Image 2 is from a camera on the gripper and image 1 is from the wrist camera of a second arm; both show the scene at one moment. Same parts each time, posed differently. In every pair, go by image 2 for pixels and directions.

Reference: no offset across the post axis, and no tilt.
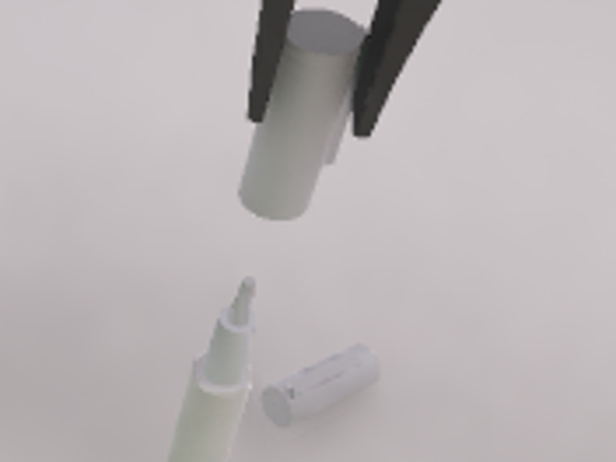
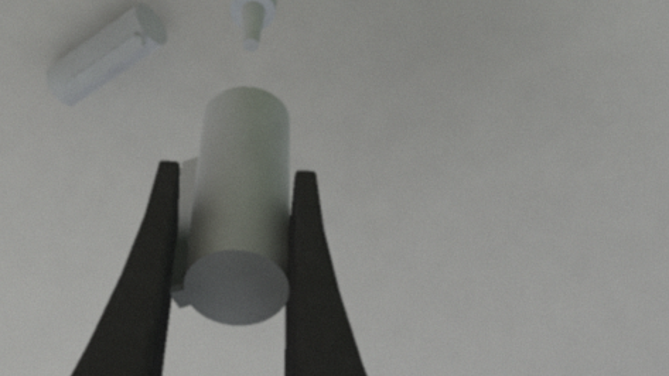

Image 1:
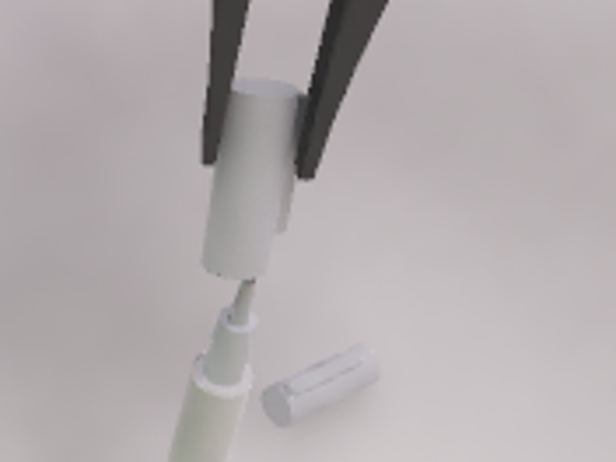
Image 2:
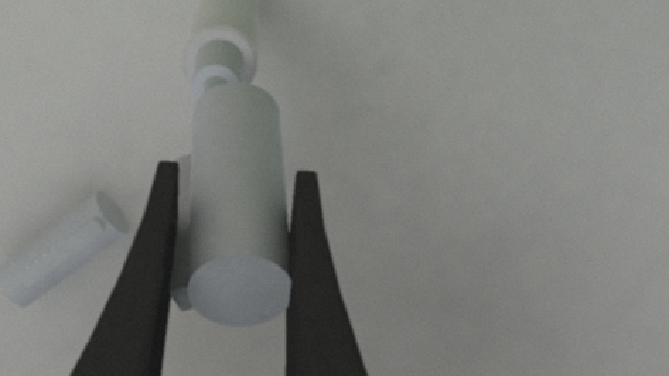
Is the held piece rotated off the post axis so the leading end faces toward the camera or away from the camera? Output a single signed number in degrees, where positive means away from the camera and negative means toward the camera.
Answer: -21
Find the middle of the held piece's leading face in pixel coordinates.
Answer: [236, 115]
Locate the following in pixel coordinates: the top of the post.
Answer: [212, 108]
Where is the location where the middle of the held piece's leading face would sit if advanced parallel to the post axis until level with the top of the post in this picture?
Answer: [236, 109]

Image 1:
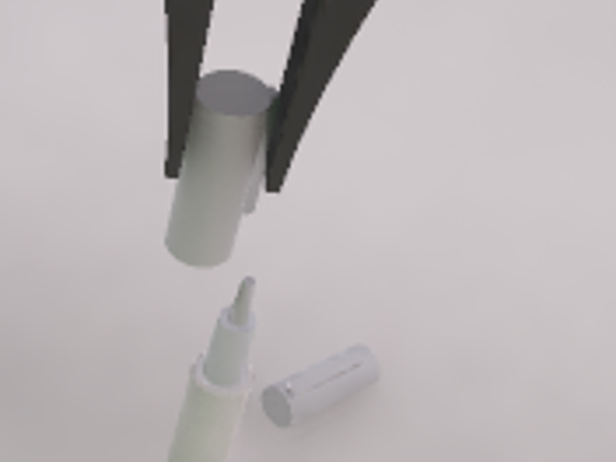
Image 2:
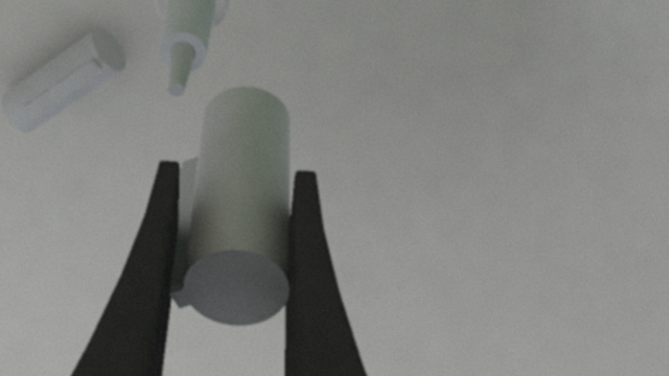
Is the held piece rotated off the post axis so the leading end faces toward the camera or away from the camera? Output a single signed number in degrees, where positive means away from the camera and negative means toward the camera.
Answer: 0
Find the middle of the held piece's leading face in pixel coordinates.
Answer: [246, 121]
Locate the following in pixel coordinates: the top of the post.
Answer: [176, 89]
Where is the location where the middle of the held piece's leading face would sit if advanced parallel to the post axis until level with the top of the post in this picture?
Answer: [248, 91]

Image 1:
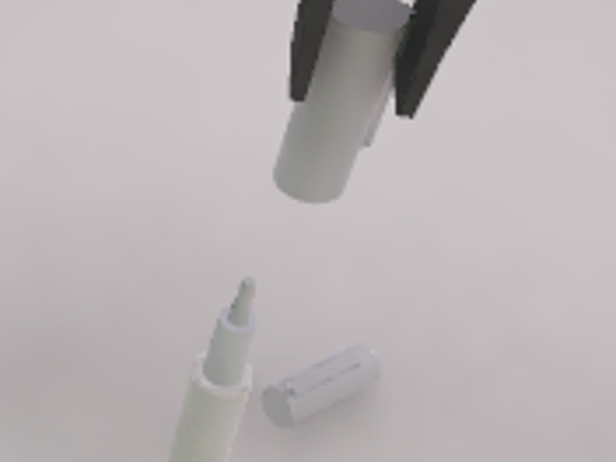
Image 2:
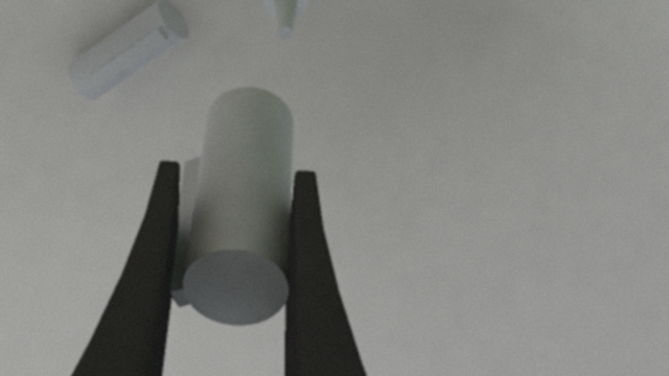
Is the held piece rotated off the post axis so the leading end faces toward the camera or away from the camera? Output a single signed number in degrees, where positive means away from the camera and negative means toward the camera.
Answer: 0
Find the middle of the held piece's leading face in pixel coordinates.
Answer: [249, 121]
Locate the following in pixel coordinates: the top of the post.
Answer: [284, 32]
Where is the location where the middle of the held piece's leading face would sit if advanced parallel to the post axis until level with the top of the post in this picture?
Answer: [254, 29]
